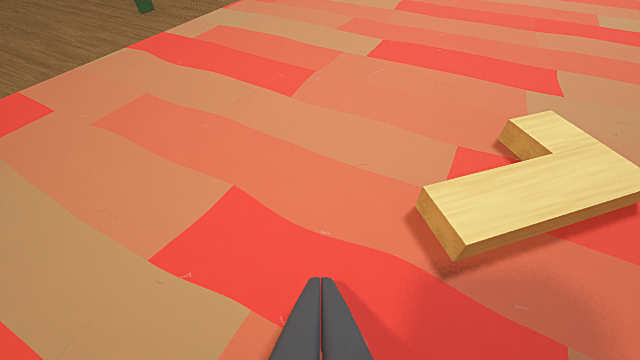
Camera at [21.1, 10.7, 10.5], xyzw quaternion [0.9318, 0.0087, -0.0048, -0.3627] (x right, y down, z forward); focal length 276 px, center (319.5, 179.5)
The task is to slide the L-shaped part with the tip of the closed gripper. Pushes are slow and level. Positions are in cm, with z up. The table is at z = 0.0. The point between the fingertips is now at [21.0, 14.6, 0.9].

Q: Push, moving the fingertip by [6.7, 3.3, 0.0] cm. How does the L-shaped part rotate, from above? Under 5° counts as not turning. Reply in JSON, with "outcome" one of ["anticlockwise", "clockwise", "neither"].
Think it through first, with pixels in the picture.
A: The push goes from [320, 282] to [477, 208].
In the picture, it goes mostly right.
The center of mass is at [537, 180].
The push's line passes through the center of mass.
Pushing right, through the center of mass, slides it with almost no turn.
Answer: {"outcome": "neither"}

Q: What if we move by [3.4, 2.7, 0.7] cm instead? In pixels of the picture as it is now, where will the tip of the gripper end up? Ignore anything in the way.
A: [406, 210]

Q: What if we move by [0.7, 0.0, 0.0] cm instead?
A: [341, 282]

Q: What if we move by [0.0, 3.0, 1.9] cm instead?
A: [322, 182]
